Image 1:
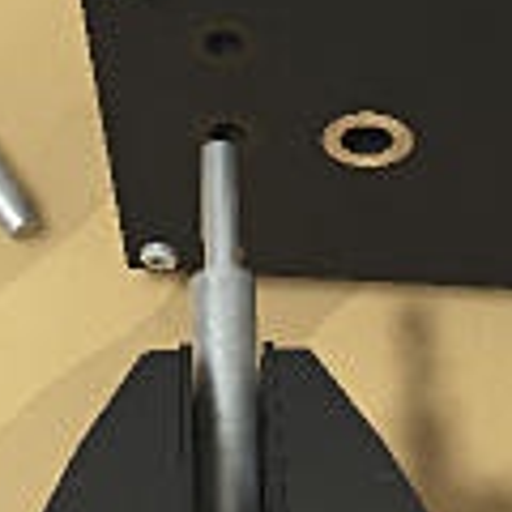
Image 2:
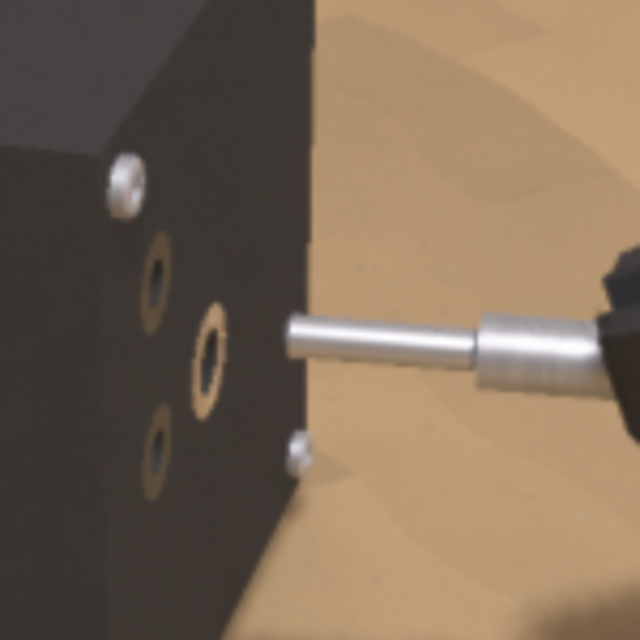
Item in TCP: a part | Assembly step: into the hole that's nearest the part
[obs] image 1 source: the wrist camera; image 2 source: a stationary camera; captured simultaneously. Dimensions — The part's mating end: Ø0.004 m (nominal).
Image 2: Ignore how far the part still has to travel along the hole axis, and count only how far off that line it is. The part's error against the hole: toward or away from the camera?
Away
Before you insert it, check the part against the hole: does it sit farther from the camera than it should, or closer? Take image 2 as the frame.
Farther
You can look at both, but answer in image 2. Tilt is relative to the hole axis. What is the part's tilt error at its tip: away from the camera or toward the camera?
The tip is off by 5° toward the camera.
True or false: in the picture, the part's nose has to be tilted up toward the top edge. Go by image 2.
True
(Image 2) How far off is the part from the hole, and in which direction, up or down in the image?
3.2 mm down
